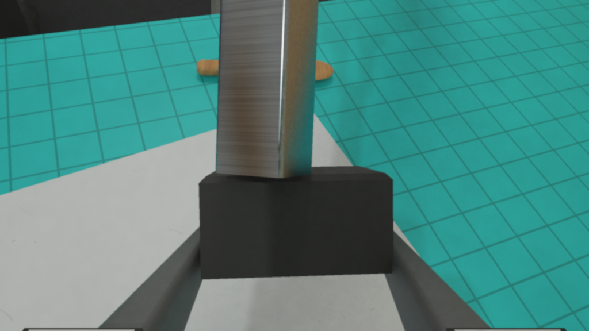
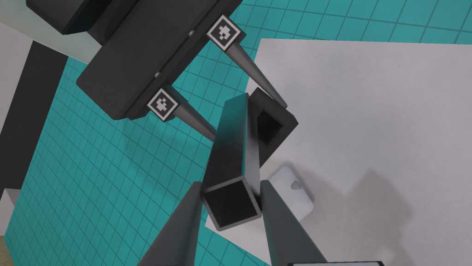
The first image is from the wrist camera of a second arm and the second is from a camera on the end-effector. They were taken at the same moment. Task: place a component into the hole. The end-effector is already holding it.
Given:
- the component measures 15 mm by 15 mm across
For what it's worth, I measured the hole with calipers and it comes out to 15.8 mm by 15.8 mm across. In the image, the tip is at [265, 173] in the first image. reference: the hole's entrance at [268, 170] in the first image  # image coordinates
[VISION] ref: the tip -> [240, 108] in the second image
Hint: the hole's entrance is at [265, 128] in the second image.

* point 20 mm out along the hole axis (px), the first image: [267, 89]
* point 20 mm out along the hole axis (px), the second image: [268, 138]
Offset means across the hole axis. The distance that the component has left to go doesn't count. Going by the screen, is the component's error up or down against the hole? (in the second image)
The error is up on the screen.
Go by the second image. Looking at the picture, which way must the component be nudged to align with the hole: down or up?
Down
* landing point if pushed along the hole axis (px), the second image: [240, 107]
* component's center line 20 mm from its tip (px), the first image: [268, 74]
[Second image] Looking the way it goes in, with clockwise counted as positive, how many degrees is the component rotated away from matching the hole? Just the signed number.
+29
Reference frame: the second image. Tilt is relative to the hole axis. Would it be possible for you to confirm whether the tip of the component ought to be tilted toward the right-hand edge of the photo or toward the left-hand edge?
It ought to be tilted toward the left-hand edge.
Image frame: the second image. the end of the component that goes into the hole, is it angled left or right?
right
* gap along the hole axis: 0.001 m
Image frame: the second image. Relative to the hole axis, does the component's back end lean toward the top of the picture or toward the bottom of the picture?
down
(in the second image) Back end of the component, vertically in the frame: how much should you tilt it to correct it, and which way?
2°, up
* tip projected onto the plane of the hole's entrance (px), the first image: [265, 176]
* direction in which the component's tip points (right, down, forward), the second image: [0.04, -0.33, 0.94]
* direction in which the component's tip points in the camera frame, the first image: [-0.04, 1.00, 0.05]
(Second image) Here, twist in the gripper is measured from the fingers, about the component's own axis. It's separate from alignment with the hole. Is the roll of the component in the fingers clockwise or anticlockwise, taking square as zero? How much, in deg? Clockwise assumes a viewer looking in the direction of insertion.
22 degrees anticlockwise
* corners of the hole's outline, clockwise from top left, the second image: [263, 110], [283, 126], [267, 146], [247, 130]
